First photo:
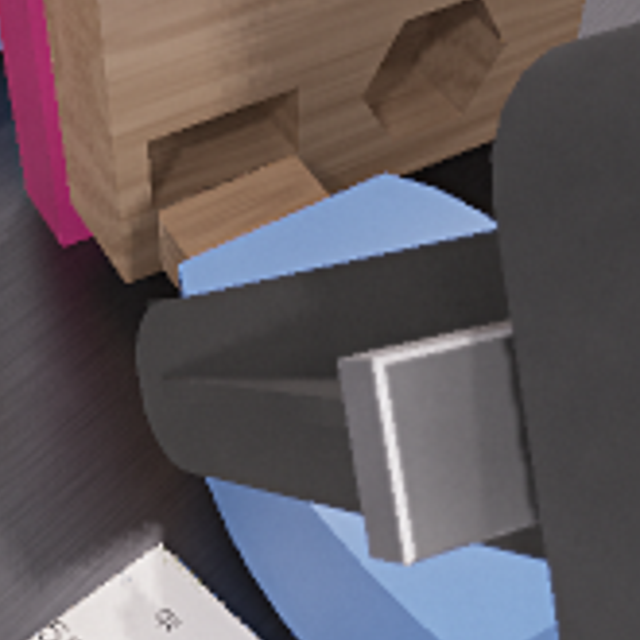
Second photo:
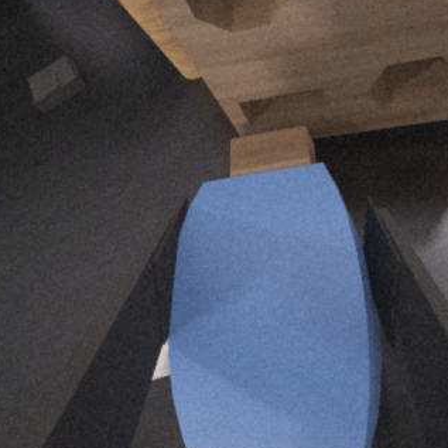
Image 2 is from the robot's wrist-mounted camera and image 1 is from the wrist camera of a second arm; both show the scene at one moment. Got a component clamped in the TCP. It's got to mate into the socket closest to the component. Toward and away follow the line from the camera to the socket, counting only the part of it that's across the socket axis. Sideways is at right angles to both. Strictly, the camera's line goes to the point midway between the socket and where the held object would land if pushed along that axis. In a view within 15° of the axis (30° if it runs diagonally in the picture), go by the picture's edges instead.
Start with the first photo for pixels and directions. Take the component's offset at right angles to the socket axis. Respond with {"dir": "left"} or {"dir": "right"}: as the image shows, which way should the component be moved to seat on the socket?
{"dir": "right"}
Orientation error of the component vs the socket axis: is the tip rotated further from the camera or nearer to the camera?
nearer
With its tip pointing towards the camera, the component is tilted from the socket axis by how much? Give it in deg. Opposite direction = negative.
4
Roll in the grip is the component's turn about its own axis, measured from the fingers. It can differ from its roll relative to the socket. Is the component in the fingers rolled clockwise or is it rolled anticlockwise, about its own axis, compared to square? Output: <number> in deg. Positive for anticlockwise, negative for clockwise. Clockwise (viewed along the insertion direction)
16
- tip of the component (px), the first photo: [225, 207]
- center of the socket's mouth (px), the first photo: [225, 147]
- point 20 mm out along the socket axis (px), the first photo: [286, 222]
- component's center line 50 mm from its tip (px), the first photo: [398, 430]
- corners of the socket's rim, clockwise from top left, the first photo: [146, 141], [299, 86], [297, 153], [152, 208]
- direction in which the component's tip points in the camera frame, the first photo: [-0.52, -0.70, 0.48]
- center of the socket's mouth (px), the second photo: [284, 108]
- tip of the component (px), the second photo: [272, 139]
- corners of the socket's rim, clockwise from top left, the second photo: [237, 102], [322, 88], [329, 113], [250, 125]
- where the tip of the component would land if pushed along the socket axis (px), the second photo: [272, 115]
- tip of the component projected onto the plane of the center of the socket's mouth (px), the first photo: [198, 172]
